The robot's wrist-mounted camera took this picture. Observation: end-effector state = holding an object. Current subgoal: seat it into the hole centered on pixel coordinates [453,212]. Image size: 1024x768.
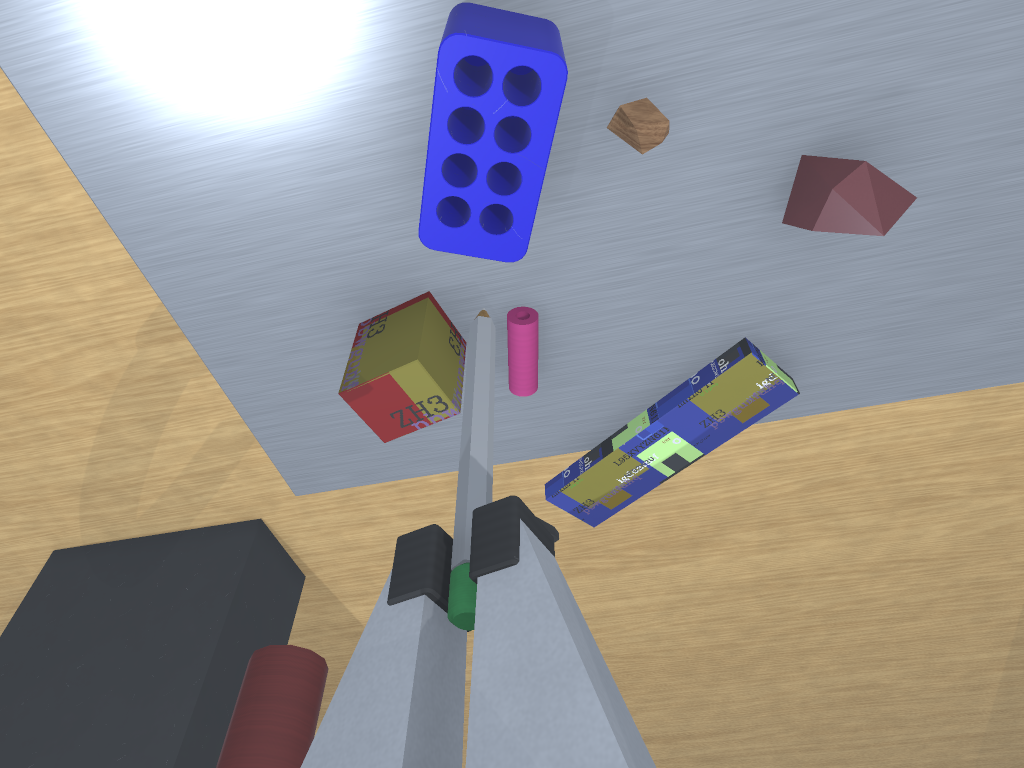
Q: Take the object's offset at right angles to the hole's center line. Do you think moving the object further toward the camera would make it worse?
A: Yes

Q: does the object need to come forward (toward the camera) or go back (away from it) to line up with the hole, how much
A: back, 12 mm

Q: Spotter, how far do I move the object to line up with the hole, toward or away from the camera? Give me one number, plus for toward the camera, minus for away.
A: -12 mm

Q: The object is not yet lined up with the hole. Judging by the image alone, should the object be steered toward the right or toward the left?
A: Toward the left

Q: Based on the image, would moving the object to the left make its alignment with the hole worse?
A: No

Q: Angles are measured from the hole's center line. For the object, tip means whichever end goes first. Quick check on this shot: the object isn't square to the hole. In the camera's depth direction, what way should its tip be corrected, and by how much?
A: Toward the camera, 3°

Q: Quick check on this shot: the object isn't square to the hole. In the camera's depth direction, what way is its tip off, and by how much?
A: Away from the camera, 3°

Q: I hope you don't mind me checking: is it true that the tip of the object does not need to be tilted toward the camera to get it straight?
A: No
